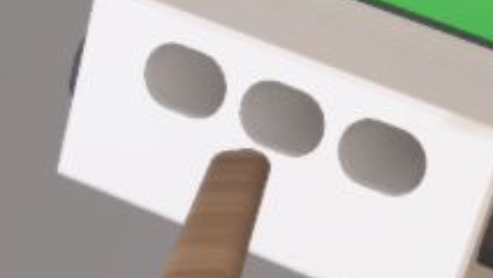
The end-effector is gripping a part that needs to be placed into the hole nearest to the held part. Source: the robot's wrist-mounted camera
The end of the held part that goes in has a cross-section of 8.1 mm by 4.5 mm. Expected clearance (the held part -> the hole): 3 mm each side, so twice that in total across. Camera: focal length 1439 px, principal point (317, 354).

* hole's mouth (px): (281, 118)
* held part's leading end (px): (243, 158)
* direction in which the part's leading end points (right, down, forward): [0.05, -0.40, 0.92]

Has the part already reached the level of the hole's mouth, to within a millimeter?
no
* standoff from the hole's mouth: 28 mm
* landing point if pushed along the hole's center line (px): (315, 123)

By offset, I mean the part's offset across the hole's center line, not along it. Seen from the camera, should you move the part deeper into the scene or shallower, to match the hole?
Deeper

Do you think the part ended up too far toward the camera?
Yes

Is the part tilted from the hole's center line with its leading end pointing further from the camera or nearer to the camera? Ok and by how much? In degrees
14° further

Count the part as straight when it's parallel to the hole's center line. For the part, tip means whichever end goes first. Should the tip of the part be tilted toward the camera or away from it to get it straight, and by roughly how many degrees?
Toward the camera, 14°

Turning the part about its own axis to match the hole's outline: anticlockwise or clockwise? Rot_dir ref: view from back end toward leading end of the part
clockwise

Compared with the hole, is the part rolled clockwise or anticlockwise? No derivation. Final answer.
anticlockwise

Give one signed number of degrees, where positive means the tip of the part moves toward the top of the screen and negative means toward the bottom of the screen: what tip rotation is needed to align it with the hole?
-11

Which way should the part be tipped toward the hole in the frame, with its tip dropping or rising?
dropping
